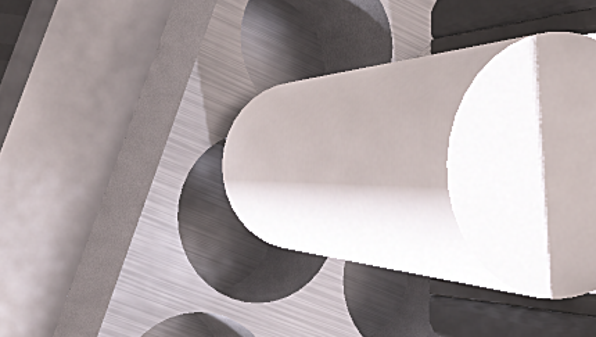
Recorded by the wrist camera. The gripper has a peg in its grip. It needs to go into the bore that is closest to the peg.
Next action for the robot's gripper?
Tilt the peg's back end 3° up in the image, pivoting on its tip. Move the peg 8.3 mm down in the image and 6.8 mm closer to the camera. Then guide it straight in.
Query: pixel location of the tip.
(300, 165)
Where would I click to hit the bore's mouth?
(259, 216)
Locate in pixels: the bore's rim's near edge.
(177, 223)
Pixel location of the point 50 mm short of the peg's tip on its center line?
(472, 165)
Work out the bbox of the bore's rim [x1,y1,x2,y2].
[177, 130, 336, 302]
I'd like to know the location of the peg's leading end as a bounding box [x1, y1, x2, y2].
[222, 82, 374, 248]
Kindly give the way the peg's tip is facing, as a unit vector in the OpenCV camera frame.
[-0.32, -0.04, 0.95]
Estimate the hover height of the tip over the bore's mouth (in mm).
3.9 mm
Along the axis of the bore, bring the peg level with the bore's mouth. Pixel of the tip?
(291, 167)
